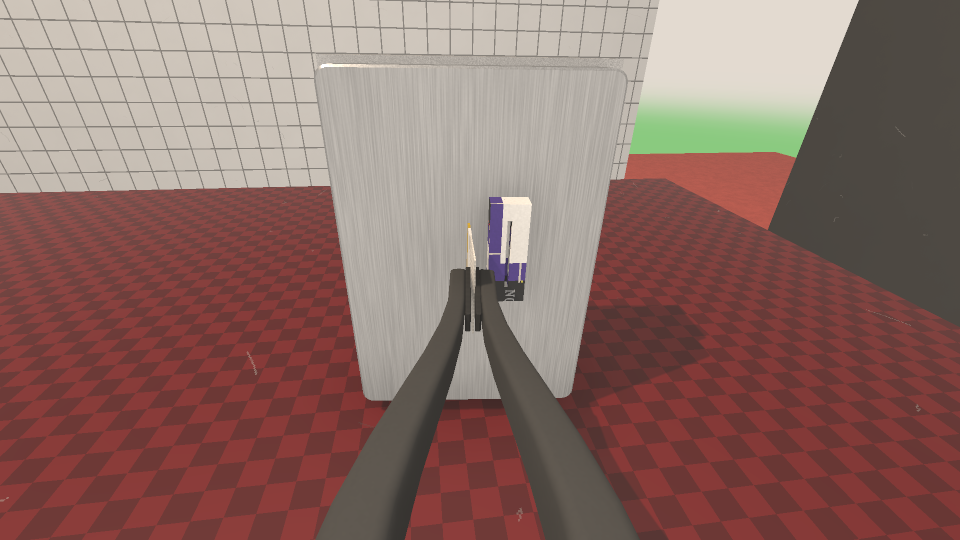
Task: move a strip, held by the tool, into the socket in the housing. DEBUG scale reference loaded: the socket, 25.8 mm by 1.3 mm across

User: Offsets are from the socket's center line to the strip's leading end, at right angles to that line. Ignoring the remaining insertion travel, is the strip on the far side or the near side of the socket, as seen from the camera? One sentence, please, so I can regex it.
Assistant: It is on the near side.
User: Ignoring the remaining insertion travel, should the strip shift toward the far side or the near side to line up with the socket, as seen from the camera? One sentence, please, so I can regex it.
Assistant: It should shift toward the far side.
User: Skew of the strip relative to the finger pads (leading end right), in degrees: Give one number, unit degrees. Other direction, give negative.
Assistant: -4
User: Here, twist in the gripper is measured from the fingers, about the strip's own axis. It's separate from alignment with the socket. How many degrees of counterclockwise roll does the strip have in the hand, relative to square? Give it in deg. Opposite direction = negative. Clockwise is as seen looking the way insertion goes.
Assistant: 0
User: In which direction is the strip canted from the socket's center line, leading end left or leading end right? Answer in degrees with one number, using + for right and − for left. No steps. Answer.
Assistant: -2
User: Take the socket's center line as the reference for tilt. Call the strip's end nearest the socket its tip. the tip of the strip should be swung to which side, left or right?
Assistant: right
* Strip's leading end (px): (467, 256)
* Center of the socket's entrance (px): (508, 255)
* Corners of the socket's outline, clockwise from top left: (508, 221), (512, 221), (507, 287), (504, 287)
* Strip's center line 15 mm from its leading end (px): (471, 278)
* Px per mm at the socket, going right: 2.9
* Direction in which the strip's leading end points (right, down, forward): [-0.08, -0.48, 0.87]
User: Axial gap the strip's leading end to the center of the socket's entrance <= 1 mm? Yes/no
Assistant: Yes
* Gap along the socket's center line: 0.8 mm
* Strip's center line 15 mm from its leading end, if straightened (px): (469, 278)
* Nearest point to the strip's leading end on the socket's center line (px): (508, 256)
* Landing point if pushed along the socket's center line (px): (467, 255)
